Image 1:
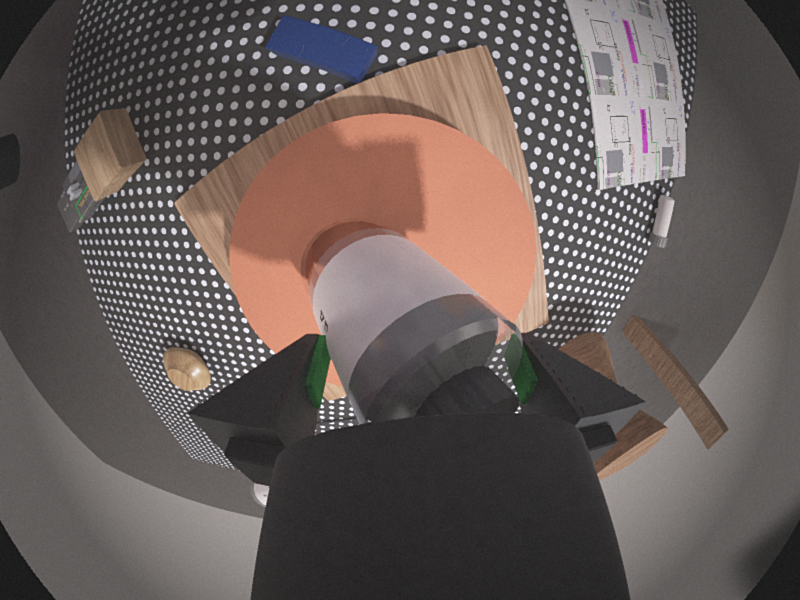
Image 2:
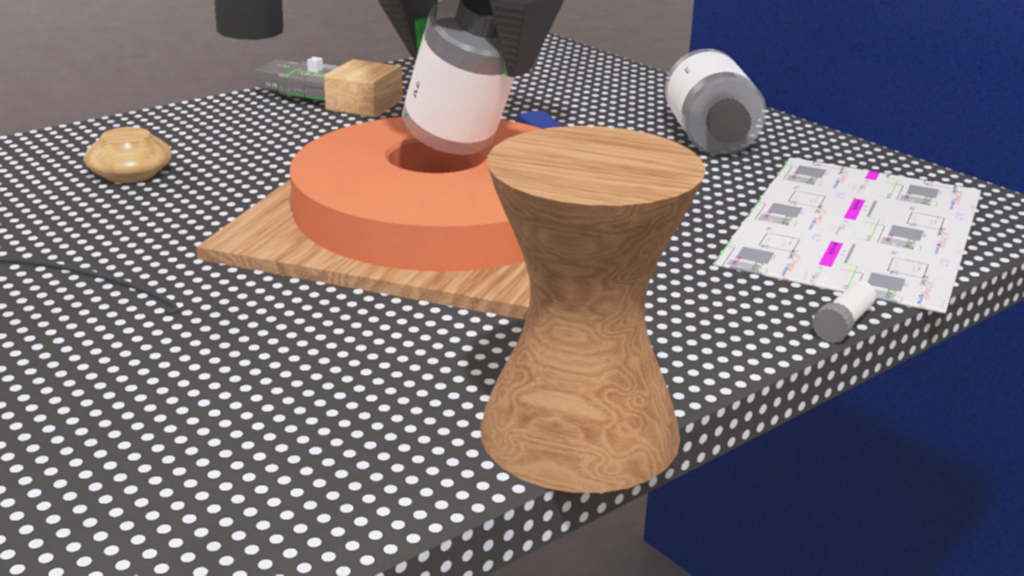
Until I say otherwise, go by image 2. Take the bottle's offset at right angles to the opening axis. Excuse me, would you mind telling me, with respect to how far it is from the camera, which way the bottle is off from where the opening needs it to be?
Too near the camera
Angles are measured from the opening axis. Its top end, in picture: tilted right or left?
right
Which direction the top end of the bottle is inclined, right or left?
It is inclined to the right.
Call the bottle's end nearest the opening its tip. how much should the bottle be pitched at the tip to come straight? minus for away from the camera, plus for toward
+16°
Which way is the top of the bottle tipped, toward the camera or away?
toward
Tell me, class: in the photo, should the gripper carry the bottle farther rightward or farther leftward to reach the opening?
It should carry it farther leftward.
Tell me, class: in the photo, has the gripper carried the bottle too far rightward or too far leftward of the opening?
It has carried it too far rightward.
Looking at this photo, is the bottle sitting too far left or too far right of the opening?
It's sitting too far right.
